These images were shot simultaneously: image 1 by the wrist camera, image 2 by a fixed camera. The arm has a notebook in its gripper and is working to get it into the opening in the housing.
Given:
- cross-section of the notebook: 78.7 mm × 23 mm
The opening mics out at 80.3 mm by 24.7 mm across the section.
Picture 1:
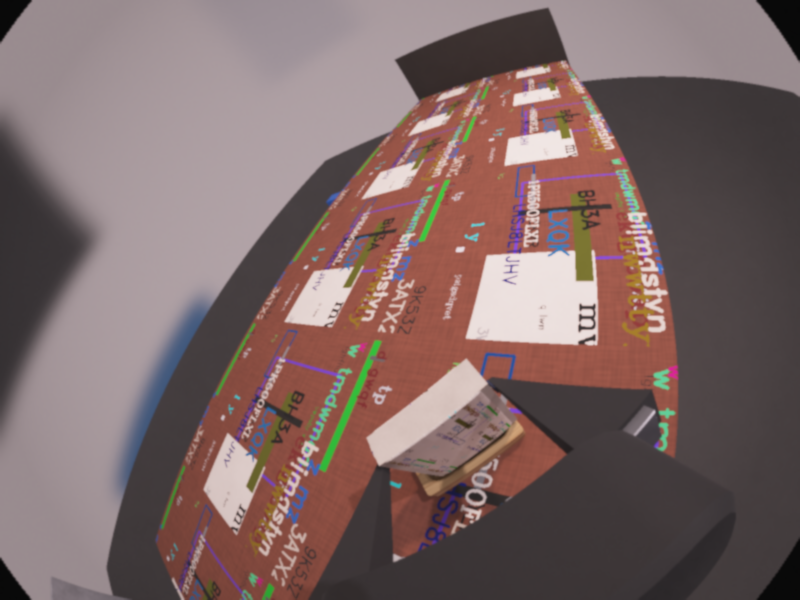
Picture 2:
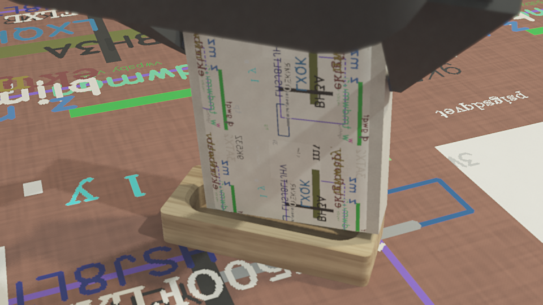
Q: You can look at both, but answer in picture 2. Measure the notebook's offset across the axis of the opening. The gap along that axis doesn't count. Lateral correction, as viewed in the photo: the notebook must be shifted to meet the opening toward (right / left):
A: Left
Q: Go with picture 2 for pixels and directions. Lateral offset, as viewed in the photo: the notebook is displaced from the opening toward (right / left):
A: Right
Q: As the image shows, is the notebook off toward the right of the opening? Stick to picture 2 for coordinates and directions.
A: Yes
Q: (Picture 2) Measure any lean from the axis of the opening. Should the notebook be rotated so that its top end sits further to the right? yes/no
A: yes
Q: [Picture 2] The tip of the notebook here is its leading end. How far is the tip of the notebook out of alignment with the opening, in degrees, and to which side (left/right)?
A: 3 degrees, right
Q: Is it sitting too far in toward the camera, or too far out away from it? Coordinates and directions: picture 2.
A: Too far in toward the camera
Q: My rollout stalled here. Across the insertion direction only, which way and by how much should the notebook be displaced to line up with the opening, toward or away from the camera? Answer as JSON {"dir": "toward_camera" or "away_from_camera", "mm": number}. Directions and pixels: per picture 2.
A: {"dir": "away_from_camera", "mm": 2.5}
